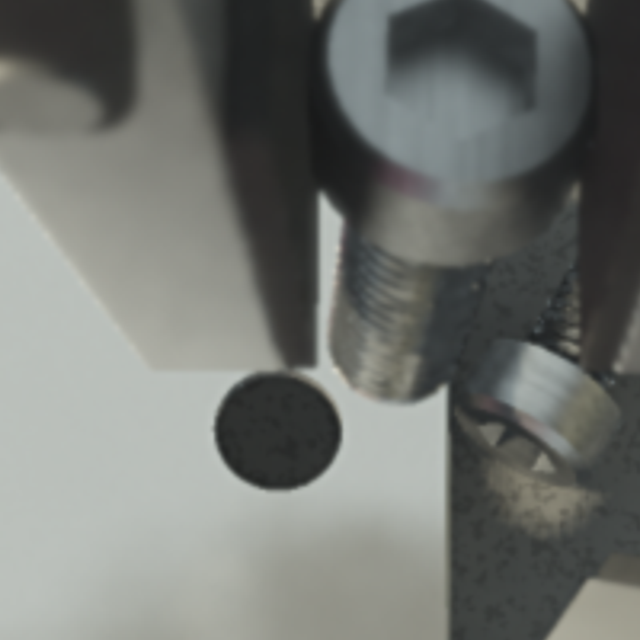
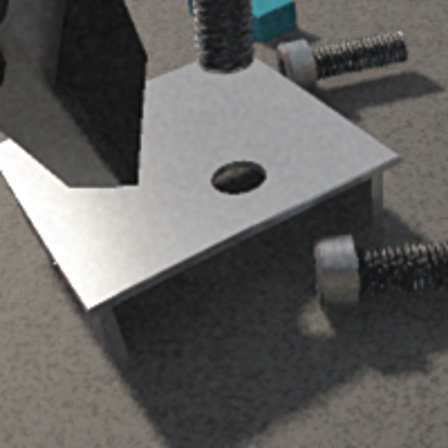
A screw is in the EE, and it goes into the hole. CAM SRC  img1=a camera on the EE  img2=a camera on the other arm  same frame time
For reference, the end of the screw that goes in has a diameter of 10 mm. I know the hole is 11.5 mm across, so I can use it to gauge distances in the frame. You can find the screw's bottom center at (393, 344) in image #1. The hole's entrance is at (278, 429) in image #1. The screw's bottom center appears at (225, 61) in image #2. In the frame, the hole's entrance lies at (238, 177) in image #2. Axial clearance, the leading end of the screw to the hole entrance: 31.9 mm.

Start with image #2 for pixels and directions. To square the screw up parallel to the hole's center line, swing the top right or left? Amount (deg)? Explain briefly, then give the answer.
Bottom at (225, 61)
10 mm back along its center line: (222, 8)
If it were straight, that would be at (218, 8)
The difference has a component of 4.2 px right
At about 6.16 px/mm, that's 4.2 / 6.16 = 0.7 mm
Its top leans asin(0.7 / 10) = 4° that way, so its bottom points left
Answer: 4° left
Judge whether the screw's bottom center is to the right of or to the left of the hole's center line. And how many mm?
0.7 mm right
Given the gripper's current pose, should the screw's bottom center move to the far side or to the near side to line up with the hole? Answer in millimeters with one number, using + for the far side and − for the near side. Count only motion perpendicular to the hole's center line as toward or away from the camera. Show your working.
Image #2: bottom at (225, 61), hole at (238, 177)
Image #1: bottom at (393, 344), hole at (278, 429)
Let g be the gap along the axis, d the offset away from image #2's camera, and s the offset to the right in image #2
s ≈ 0.7 mm
In image #2 it looks 20.0 mm out along the axis: 0.81 g + 0.59 d = 20.0
In image #1 it looks 8.7 mm across the axis (right is positive): -0.85 d + 0.52 s = 8.7
Solving: g = 31.8 mm, d = -9.8 mm
Answer: 9.8
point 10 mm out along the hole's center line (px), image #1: (275, 393)
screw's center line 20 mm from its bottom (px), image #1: (425, 213)
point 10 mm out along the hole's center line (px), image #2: (232, 136)
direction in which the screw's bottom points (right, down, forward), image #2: [-0.03, 0.69, 0.72]
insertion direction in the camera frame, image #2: [0.04, 0.70, 0.71]
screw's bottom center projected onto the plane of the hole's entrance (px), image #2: (246, 206)
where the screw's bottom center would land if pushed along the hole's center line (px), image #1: (380, 470)
